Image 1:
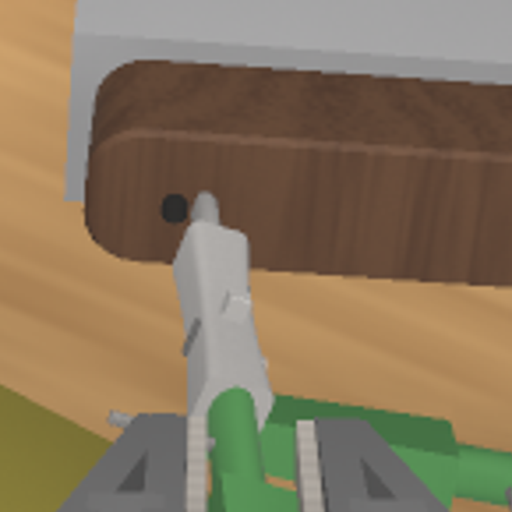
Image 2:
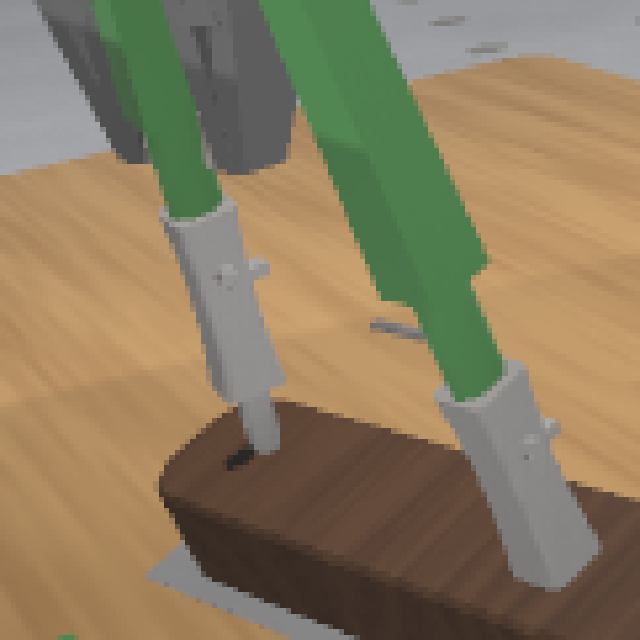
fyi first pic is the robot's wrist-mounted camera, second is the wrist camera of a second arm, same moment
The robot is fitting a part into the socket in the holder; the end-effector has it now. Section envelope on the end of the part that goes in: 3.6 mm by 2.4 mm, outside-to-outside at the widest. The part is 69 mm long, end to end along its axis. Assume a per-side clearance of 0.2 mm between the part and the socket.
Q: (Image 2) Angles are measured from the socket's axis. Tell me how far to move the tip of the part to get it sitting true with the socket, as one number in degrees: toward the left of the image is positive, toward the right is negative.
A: -9°
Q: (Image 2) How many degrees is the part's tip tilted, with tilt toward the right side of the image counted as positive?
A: -9°
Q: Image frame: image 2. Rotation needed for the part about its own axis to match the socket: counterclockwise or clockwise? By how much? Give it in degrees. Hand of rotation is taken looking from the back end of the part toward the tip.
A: Can't tell exactly from this view: probably between 11 degrees counterclockwise and 41 degrees counterclockwise. I'd look again from closer, or from another side.
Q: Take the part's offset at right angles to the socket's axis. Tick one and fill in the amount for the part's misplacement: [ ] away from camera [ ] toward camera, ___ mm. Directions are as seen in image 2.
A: Toward camera, 1.9 mm
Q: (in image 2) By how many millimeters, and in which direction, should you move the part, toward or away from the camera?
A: 1.9 mm away from the camera
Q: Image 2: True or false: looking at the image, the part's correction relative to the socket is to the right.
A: False
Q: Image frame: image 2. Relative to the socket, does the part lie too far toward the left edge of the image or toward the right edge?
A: It lies too far toward the right edge.
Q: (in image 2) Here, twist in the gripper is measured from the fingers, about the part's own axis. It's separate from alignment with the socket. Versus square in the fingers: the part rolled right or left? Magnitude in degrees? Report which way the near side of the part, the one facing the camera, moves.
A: Can't tell exactly from this view: probably between 42 degrees left and 13 degrees left. I'd look again from closer, or from another side.
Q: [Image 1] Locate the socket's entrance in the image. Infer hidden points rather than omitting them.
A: (174, 208)
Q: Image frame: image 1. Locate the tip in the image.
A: (203, 201)
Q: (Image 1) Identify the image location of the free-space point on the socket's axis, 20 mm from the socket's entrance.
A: (168, 370)
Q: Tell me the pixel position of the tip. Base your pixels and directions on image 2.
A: (268, 448)
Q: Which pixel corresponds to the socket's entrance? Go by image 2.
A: (241, 457)
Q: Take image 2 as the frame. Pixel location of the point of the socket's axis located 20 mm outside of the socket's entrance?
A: (162, 305)
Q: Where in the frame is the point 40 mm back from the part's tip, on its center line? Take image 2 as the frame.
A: (165, 104)
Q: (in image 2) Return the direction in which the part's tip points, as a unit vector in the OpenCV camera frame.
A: [0.21, 0.84, 0.50]
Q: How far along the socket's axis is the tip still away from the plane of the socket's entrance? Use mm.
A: 0.5 mm
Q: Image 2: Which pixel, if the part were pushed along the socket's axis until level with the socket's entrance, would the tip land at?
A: (270, 452)
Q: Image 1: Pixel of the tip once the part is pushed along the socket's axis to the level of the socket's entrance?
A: (203, 197)
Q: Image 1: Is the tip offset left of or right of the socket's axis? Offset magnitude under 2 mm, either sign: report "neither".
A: right
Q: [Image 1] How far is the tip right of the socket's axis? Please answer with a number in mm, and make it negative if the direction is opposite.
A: 3.1
